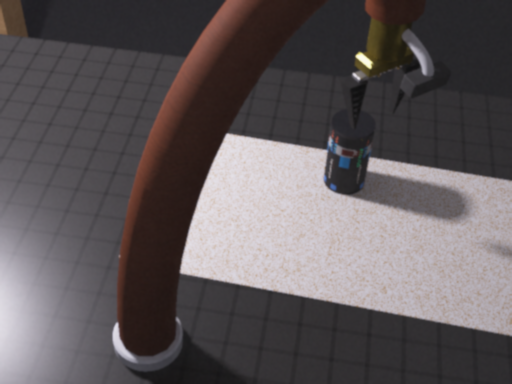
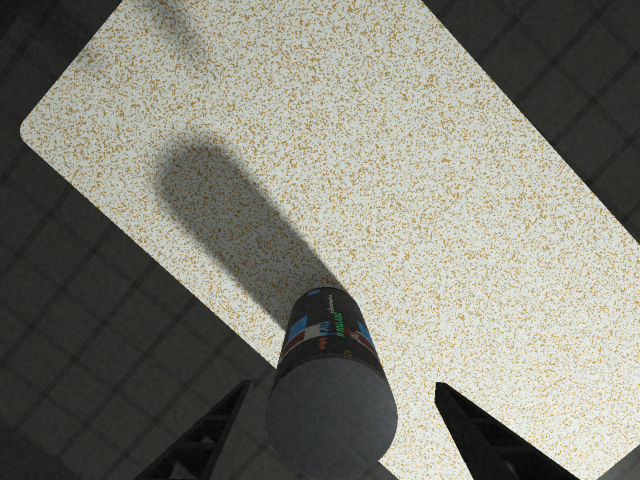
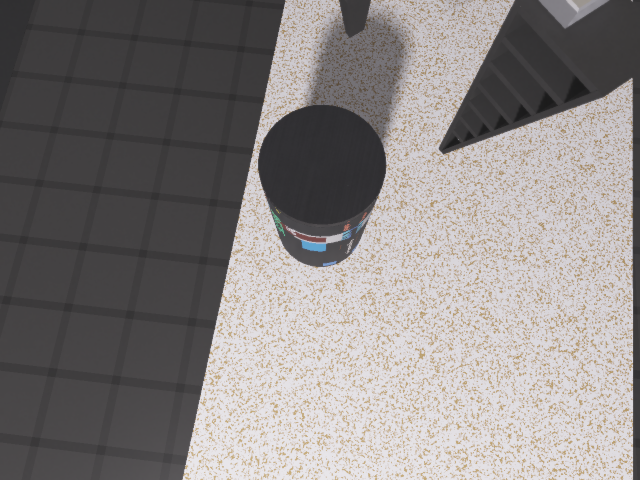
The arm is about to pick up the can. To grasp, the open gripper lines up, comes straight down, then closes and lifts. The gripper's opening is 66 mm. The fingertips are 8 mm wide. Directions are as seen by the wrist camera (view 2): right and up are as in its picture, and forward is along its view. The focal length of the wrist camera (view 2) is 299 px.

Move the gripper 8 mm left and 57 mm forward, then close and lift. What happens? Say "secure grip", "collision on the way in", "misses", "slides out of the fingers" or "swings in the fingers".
slides out of the fingers
